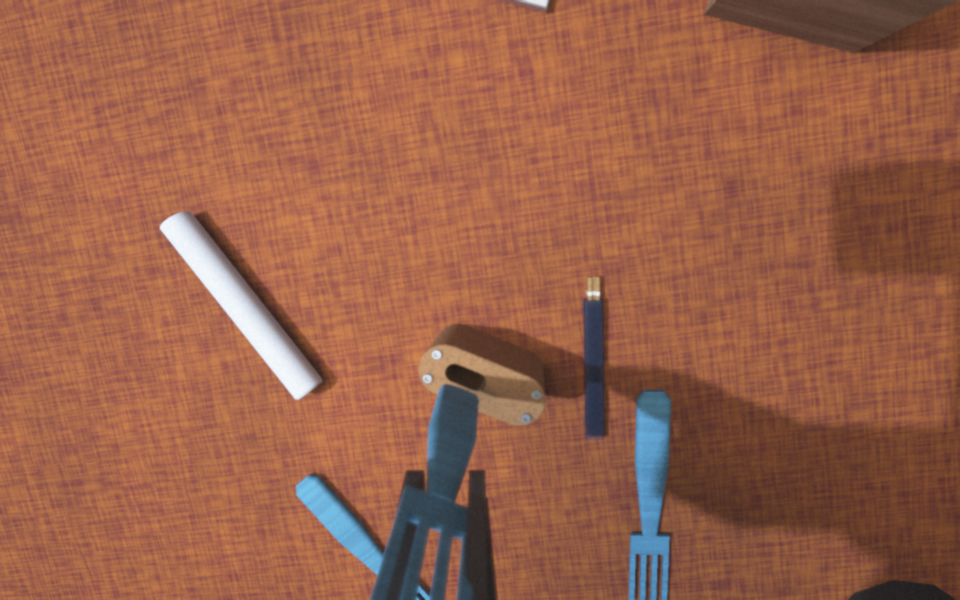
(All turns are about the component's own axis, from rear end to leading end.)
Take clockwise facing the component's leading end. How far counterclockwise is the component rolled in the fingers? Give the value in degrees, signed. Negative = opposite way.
22
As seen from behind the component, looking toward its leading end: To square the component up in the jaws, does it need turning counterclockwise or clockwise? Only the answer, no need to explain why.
counterclockwise
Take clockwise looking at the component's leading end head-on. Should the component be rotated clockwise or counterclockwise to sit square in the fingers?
clockwise
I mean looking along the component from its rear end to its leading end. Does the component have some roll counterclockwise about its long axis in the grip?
no
